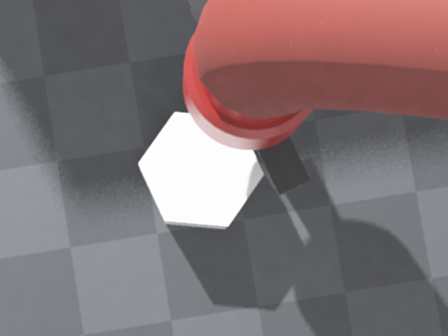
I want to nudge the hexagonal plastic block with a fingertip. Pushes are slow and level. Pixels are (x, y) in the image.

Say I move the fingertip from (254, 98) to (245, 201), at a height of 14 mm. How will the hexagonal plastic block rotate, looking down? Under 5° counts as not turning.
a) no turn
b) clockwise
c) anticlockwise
b
